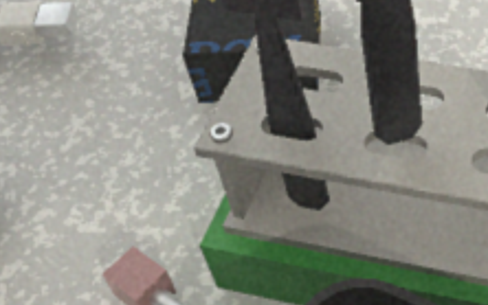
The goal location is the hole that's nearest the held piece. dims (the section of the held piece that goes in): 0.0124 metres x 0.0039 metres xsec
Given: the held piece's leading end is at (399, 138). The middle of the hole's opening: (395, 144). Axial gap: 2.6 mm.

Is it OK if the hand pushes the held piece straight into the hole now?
Not yet. Twist the held piece 33° clockwise, as seen from its top. Then slide it straight in.
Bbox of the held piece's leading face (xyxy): [384, 132, 413, 144]
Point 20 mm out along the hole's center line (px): (390, 90)
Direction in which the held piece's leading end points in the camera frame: [0.03, 0.65, 0.76]
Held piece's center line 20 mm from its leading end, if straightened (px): (393, 83)
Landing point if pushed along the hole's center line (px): (399, 145)
